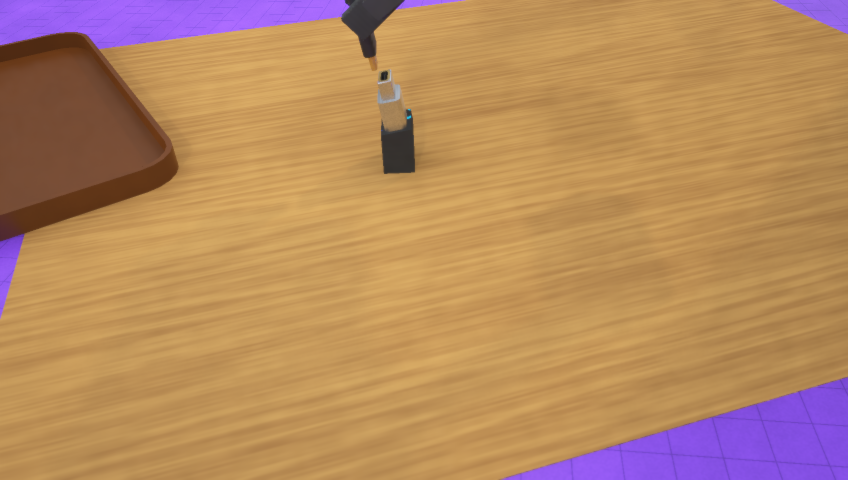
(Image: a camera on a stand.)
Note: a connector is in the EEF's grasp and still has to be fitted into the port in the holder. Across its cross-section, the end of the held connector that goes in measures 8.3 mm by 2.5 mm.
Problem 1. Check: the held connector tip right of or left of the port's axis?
Left
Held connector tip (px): (374, 66)
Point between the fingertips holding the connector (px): (354, 18)
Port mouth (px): (384, 75)

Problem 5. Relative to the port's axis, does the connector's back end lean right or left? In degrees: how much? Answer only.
0°
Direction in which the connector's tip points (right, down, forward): [0.20, 0.73, 0.65]
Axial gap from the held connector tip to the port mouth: 4.7 mm
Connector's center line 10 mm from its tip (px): (368, 43)
